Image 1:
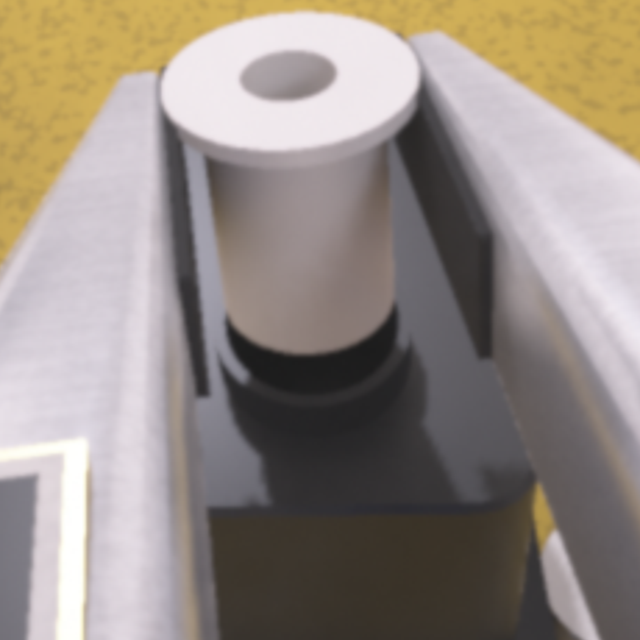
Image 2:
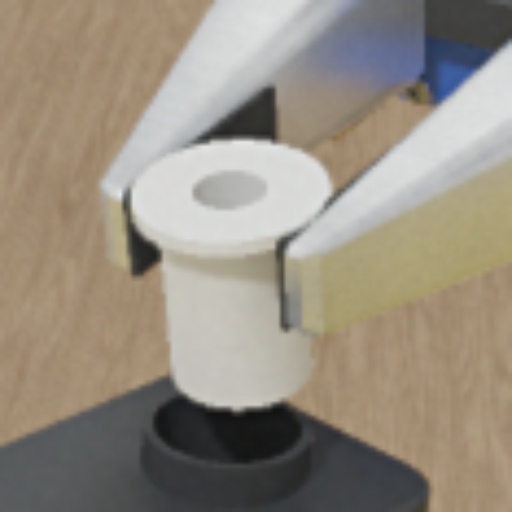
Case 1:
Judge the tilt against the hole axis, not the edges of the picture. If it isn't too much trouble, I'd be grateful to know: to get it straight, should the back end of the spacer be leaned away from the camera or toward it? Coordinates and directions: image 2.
Away
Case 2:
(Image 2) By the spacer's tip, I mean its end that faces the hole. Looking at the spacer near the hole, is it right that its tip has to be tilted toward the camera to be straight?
Yes
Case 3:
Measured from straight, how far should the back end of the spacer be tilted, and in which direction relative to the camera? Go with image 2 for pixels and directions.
8°, away from the camera
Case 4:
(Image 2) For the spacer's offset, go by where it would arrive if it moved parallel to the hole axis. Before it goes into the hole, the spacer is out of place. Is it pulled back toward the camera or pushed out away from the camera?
Pushed out
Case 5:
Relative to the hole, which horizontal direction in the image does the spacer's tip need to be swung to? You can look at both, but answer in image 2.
Left
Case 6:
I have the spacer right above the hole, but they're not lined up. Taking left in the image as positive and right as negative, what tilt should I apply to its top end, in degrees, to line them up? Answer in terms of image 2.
-6°
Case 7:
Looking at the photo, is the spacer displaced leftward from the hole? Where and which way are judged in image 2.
No
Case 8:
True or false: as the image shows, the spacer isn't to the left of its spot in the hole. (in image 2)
True
